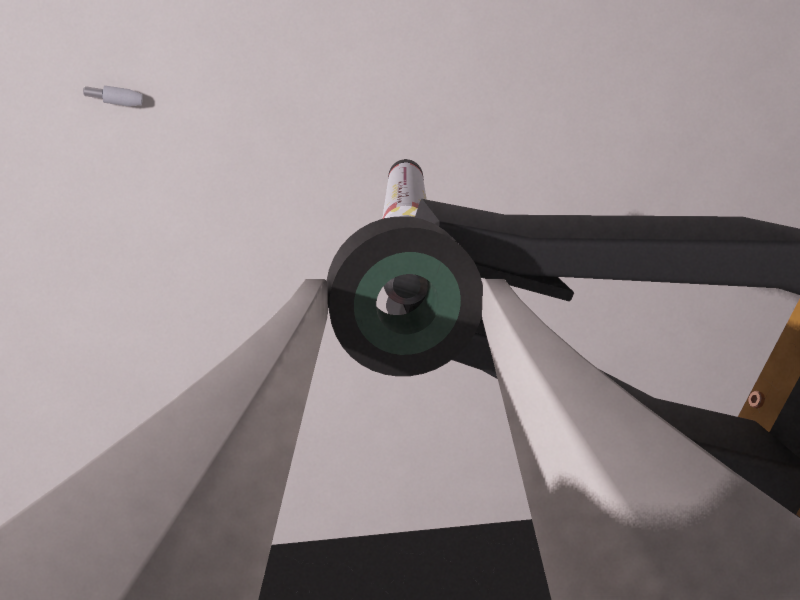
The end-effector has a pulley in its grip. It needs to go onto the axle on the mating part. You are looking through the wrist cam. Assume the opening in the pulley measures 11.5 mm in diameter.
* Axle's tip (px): (406, 285)
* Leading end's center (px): (398, 287)
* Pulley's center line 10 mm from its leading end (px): (407, 303)
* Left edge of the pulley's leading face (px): (325, 290)
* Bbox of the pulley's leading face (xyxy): [326, 215, 469, 354]
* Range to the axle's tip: 14.0 cm
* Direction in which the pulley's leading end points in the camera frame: [-0.16, -0.31, 0.94]
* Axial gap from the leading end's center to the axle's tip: 2.3 mm
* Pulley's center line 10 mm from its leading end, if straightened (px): (398, 303)
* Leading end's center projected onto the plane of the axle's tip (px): (398, 283)
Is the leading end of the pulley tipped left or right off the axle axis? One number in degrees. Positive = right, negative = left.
-9
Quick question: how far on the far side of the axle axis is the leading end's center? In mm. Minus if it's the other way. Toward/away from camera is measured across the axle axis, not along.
-0.3
